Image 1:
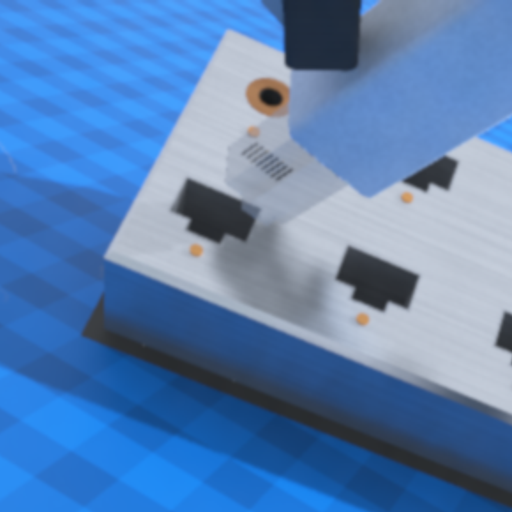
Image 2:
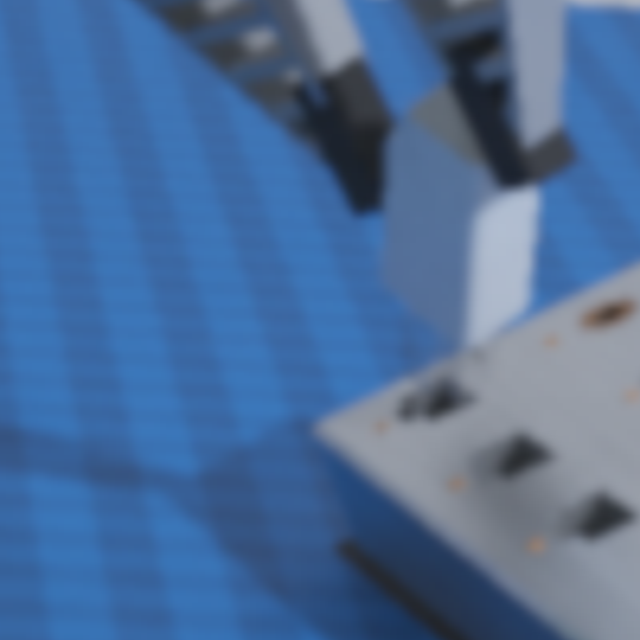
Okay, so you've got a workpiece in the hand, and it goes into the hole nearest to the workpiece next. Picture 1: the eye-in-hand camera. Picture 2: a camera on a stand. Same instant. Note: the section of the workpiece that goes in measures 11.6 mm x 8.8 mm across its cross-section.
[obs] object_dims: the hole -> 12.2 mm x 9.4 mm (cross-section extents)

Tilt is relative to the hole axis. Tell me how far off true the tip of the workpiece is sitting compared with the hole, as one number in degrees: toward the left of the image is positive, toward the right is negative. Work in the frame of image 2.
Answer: 15.0°
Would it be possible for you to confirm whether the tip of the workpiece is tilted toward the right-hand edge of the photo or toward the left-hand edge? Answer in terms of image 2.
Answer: It is tilted toward the left-hand edge.
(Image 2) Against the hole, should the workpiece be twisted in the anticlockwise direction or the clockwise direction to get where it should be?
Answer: clockwise
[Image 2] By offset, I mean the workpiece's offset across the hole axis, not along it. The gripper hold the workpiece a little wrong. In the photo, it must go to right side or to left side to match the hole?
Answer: Left side
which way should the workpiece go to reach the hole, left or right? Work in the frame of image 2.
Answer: left
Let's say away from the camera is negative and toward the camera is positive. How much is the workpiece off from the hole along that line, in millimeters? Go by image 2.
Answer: +4.3 mm
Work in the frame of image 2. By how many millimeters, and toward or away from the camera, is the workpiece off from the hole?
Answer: 4.3 mm toward the camera.
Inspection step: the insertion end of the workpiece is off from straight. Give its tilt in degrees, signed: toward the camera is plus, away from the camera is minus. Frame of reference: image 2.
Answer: -31.1°
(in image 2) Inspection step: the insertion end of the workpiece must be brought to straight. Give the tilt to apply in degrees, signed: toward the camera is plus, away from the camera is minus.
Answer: 31.1°
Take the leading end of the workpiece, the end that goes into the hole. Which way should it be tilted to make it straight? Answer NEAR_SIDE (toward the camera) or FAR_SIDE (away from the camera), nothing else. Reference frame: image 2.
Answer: NEAR_SIDE
